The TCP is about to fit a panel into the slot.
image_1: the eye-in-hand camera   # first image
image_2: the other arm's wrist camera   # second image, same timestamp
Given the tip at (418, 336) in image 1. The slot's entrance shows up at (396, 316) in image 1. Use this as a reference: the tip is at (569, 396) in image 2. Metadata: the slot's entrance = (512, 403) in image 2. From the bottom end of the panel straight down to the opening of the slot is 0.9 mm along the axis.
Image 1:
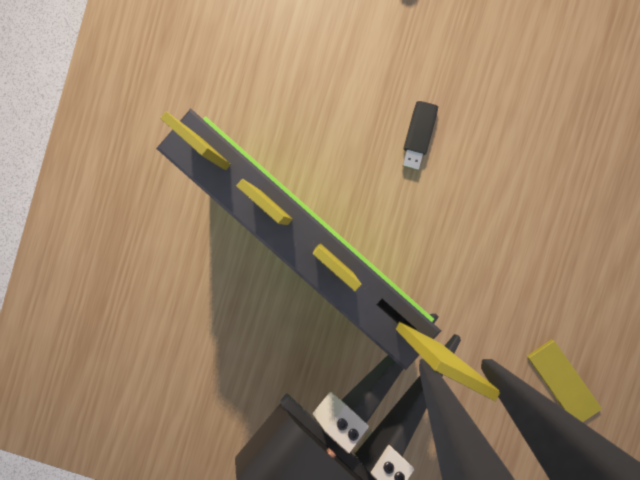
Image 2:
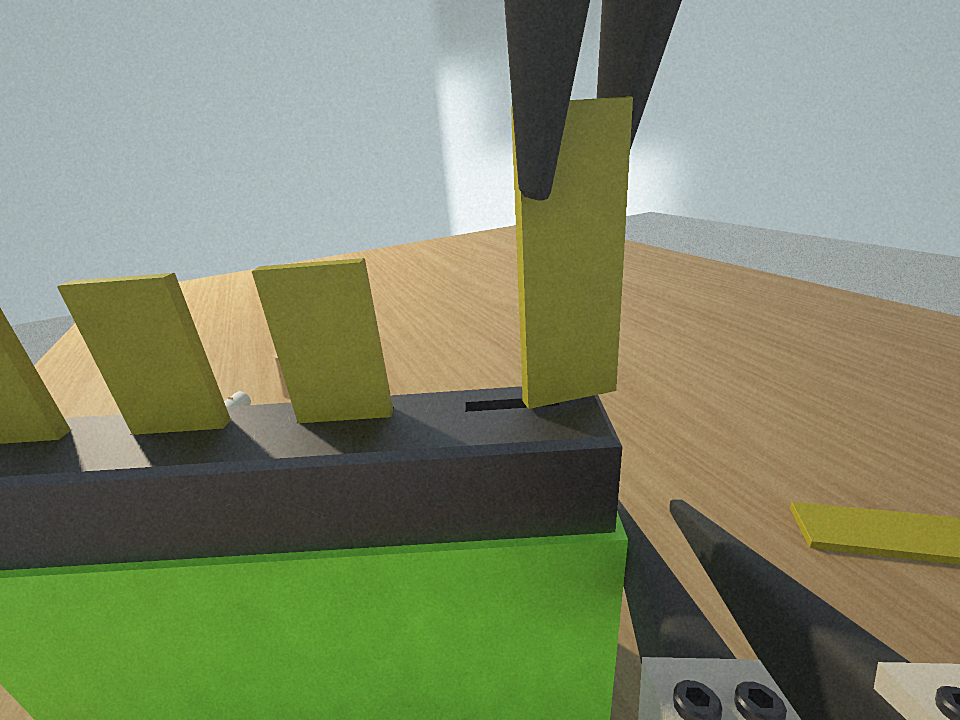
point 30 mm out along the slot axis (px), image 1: (410, 332)
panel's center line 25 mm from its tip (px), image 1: (433, 350)
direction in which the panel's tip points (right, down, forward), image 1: [0.00, 0.01, 1.00]
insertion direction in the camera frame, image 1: [0.03, -0.02, 1.00]
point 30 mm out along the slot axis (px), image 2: (506, 283)
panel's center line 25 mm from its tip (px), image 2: (570, 295)
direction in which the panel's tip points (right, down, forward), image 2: [0.07, 0.91, 0.41]
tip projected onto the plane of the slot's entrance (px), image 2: (569, 399)
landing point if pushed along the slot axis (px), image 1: (417, 335)
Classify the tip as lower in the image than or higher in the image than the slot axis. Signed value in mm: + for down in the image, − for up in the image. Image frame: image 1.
9.1
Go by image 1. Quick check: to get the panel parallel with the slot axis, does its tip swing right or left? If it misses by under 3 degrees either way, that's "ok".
ok
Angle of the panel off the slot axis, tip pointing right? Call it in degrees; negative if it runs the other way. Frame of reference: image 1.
-1
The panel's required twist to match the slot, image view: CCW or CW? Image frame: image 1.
CW
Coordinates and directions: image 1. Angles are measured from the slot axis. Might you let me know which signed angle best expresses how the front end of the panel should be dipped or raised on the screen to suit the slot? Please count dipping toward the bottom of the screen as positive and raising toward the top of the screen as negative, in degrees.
-2°
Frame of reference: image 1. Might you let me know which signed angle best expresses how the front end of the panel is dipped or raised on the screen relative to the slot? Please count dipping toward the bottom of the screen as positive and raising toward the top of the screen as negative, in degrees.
+2°
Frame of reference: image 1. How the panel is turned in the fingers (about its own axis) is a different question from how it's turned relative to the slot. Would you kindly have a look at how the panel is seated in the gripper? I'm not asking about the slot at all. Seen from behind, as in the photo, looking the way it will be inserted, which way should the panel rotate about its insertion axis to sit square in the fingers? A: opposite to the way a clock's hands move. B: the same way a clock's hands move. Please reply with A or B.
A
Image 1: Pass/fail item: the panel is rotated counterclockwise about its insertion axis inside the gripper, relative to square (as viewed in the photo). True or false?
False
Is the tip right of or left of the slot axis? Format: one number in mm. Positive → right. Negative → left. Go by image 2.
13.6
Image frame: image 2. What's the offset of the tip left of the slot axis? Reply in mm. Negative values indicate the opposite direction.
-13.6
